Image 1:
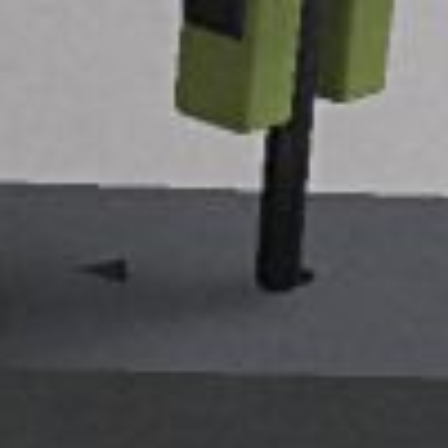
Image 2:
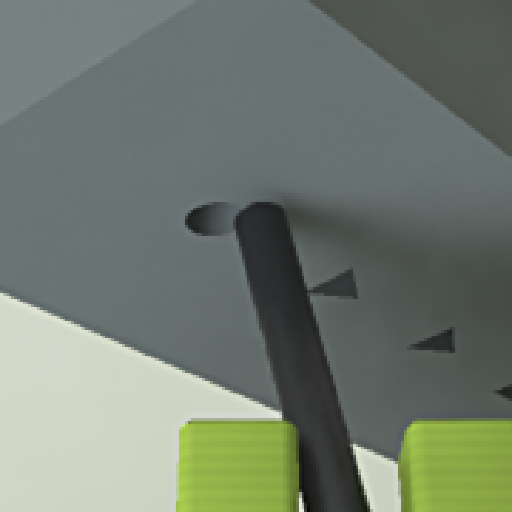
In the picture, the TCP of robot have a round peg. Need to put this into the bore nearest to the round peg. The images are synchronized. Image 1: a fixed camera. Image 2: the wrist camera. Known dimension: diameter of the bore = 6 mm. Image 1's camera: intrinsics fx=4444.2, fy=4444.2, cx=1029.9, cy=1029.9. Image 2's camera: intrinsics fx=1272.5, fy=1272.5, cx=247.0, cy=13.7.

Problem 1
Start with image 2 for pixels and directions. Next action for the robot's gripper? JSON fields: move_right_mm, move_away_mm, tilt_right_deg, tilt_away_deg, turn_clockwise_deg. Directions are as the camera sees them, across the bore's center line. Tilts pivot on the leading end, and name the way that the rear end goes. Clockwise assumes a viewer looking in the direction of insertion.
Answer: {"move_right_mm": -4.0, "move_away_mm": 1.0, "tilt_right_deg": -6, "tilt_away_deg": 7, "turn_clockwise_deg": 0}
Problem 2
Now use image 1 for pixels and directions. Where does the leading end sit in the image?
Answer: (276, 286)
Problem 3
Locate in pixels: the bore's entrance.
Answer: (288, 275)
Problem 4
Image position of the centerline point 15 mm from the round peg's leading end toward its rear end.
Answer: (285, 168)
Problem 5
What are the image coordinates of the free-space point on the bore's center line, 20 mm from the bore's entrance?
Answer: (293, 105)
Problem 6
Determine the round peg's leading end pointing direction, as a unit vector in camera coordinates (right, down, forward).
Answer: [-0.18, 0.73, 0.66]
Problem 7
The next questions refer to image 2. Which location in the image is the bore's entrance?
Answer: (216, 219)
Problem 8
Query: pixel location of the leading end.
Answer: (258, 212)
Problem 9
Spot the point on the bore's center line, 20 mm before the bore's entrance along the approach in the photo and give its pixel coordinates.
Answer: (236, 423)
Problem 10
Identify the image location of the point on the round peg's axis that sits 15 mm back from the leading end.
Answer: (294, 348)
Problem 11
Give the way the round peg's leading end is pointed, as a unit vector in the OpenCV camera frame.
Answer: [-0.20, -0.65, 0.73]
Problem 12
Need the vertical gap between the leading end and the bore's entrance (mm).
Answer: 0.4
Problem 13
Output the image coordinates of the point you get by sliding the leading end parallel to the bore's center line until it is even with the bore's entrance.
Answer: (257, 209)
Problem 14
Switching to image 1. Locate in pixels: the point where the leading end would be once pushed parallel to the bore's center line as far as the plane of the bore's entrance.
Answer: (276, 289)
